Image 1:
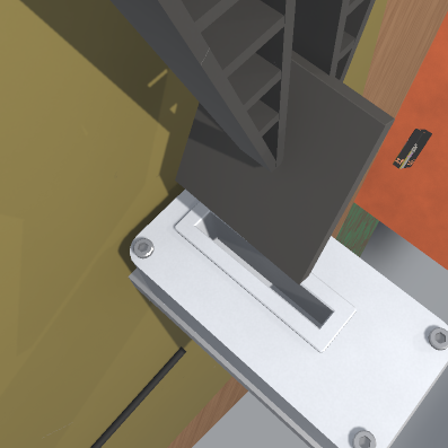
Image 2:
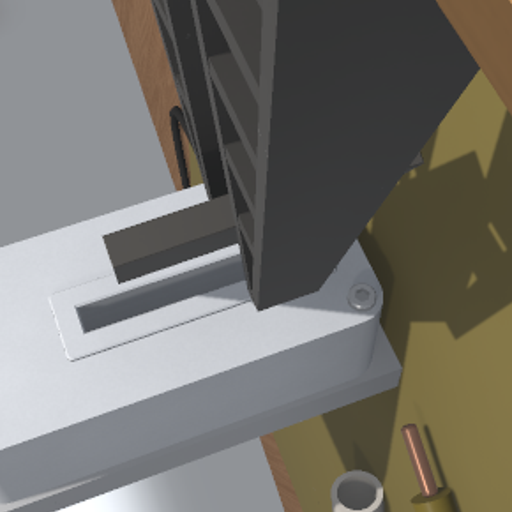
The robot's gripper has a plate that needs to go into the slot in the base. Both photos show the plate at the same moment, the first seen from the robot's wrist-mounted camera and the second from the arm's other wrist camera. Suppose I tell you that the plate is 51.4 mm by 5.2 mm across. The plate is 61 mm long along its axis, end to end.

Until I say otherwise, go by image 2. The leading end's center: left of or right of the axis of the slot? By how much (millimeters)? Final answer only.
right, 8.9 mm
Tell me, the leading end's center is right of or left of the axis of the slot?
right
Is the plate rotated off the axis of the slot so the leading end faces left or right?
left
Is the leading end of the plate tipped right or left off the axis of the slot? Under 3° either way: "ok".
left
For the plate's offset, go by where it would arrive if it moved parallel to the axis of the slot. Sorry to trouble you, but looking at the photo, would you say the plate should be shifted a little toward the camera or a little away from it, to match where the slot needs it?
toward
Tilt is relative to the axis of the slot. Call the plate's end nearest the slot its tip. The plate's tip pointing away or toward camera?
away
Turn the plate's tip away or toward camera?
toward
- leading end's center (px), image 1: (239, 227)
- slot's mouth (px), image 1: (261, 266)
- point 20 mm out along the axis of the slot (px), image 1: (258, 242)
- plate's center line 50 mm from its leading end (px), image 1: (293, 97)
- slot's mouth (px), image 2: (193, 281)
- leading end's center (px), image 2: (229, 233)
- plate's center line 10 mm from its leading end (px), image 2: (233, 229)
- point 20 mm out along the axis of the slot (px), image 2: (187, 233)
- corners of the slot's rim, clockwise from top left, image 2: (76, 306), (296, 233), (307, 257), (85, 331)
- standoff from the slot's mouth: 16.4 mm
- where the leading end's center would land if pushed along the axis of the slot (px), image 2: (231, 272)
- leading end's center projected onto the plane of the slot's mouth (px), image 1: (243, 247)
